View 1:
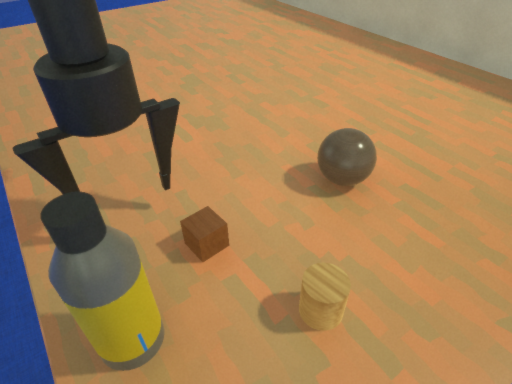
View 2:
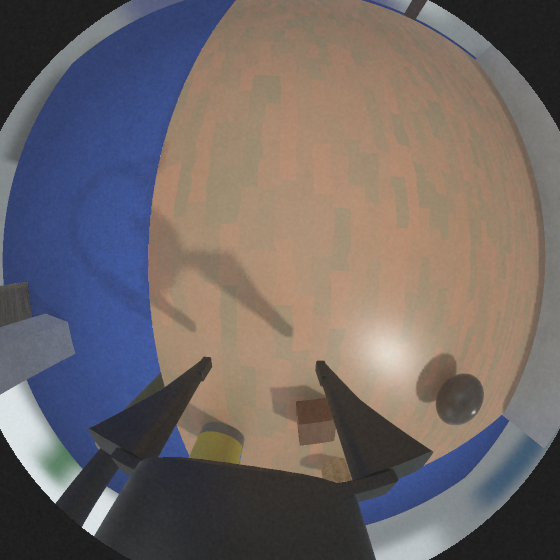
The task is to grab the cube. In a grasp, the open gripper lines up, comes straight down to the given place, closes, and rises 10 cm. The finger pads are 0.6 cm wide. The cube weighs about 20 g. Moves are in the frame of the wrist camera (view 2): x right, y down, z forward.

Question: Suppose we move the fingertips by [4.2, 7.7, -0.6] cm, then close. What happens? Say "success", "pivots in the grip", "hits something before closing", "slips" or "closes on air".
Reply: closes on air
